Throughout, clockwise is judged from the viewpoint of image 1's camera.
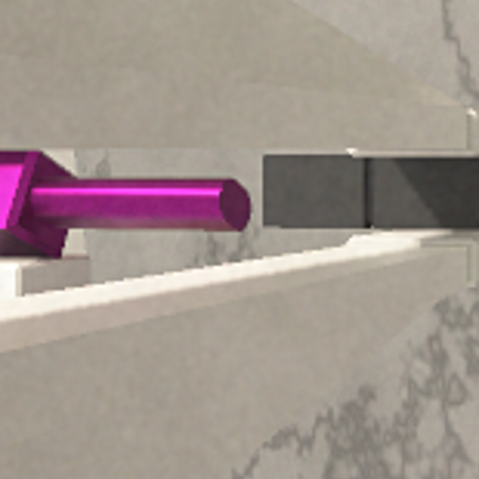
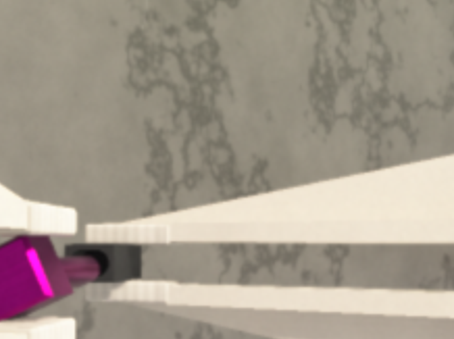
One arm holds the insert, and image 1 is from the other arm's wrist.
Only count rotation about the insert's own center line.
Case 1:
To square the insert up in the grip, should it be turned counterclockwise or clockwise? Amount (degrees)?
Counterclockwise, 25.2 degrees

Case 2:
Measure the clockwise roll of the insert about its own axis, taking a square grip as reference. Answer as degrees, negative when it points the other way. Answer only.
25.2

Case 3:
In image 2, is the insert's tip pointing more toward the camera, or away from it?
Away
